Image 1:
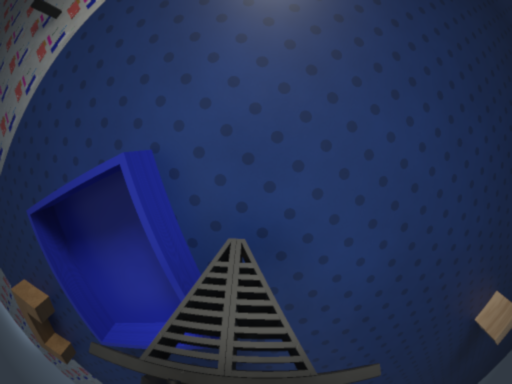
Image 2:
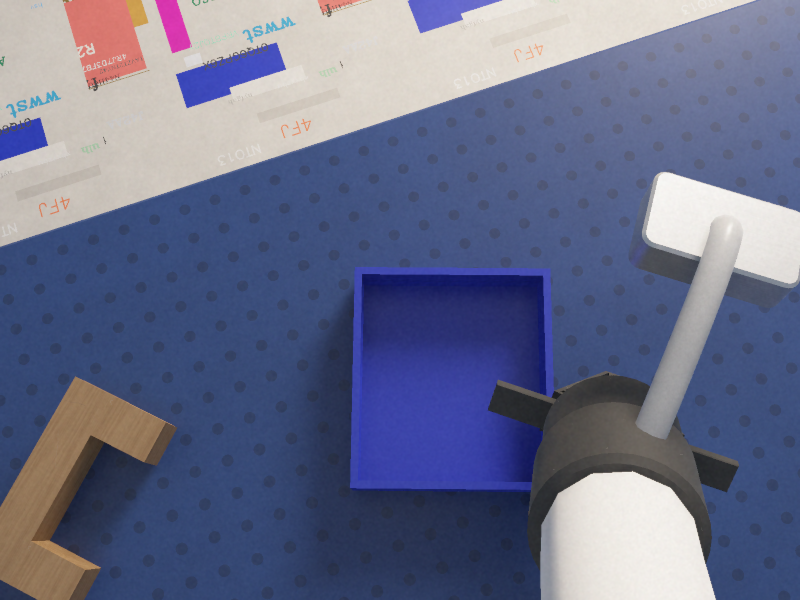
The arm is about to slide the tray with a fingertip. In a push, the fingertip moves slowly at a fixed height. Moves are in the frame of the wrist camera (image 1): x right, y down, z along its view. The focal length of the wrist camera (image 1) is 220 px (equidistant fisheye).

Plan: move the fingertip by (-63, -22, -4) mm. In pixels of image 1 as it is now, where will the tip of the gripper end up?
(123, 203)

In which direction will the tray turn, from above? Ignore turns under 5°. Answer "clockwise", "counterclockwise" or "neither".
counterclockwise

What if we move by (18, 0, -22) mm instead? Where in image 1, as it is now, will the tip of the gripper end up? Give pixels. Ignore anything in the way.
(276, 260)
